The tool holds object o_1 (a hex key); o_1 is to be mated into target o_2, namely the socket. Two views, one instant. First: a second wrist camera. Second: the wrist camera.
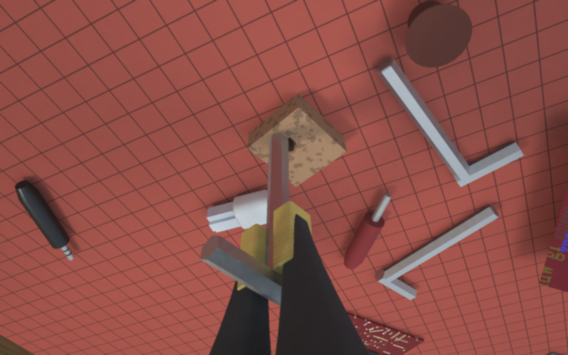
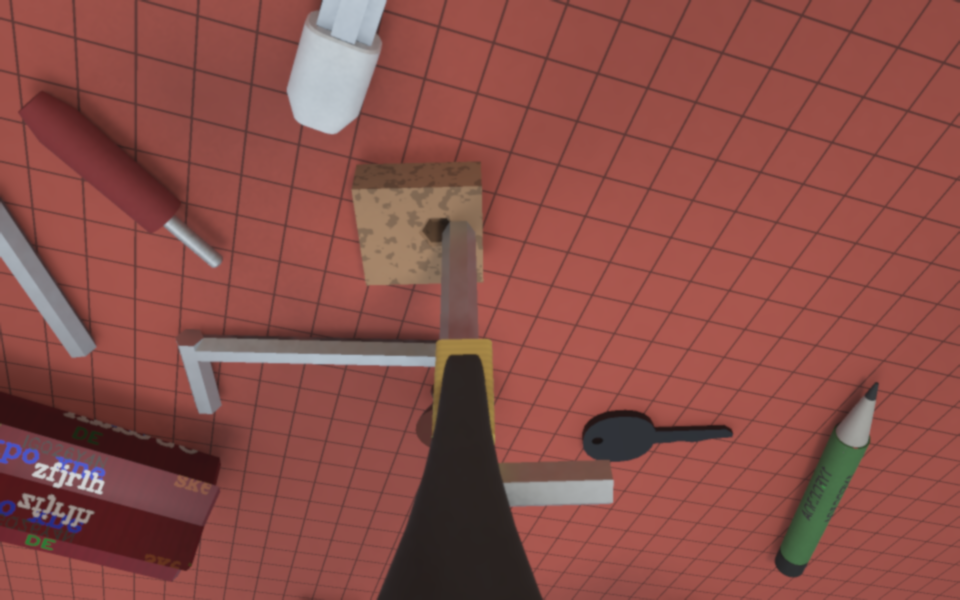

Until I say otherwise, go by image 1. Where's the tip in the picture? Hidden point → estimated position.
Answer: (278,139)

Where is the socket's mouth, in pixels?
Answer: (286,146)

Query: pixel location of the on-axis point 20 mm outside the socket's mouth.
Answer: (287,176)

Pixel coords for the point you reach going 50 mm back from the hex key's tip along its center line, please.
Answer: (278,228)

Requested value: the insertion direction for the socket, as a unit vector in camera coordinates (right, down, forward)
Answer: [0.00, -0.66, 0.75]

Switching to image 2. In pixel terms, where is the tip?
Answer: (458,231)

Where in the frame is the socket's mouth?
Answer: (438,232)

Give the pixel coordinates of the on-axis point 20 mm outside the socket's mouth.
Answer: (437,284)

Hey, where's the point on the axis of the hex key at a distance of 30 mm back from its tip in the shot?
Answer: (459,313)

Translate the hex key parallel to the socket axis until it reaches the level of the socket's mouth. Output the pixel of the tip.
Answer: (458,231)

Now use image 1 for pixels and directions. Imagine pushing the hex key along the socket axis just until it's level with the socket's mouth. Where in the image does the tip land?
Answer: (278,139)

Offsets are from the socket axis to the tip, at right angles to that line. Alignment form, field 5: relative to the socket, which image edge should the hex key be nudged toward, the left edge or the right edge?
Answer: Right edge

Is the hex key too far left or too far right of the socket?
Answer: left
